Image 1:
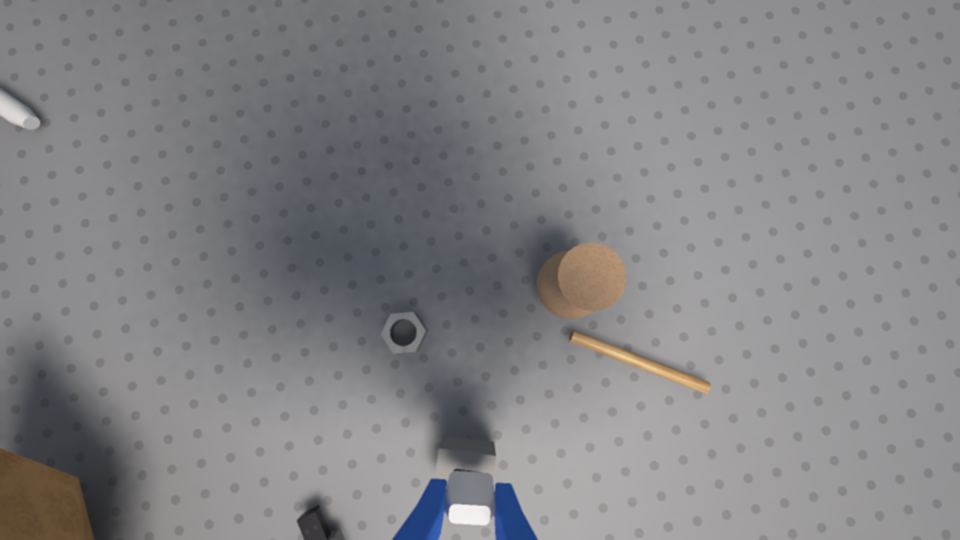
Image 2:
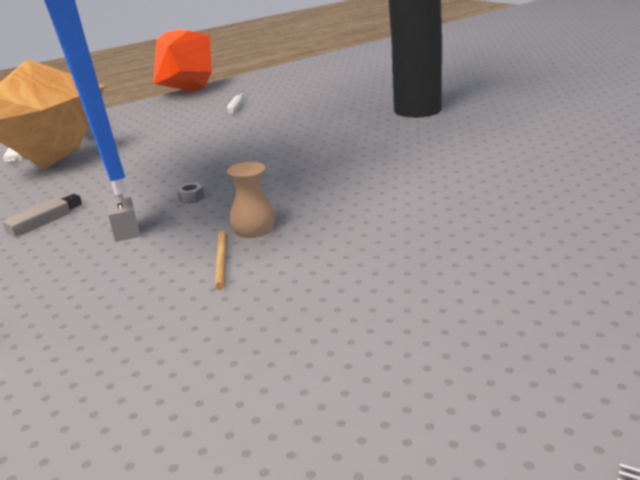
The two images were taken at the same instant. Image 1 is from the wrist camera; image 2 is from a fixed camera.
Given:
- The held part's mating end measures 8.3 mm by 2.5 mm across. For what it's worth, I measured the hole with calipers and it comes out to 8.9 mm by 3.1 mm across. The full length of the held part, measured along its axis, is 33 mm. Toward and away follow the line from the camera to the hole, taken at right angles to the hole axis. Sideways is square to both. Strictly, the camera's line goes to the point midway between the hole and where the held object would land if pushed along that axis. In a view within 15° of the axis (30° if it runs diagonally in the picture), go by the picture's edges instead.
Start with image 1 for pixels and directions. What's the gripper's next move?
Turn the held part 3.9° clockwise, as seen from its tail end. Shift the held part 2.3 mm left and 1.6 mm away from the camera. Then slide it straight in.
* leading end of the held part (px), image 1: (470, 474)
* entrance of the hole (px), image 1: (464, 474)
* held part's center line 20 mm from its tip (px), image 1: (470, 496)
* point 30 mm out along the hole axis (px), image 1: (461, 509)
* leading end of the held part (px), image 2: (121, 200)
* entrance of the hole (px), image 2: (119, 205)
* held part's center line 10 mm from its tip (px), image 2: (118, 185)
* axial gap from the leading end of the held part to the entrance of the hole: 4.2 mm
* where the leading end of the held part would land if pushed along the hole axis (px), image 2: (123, 206)
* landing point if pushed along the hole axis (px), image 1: (471, 470)
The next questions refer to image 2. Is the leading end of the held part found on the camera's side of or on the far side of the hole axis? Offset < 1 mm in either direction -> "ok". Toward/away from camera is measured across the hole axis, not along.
camera's side
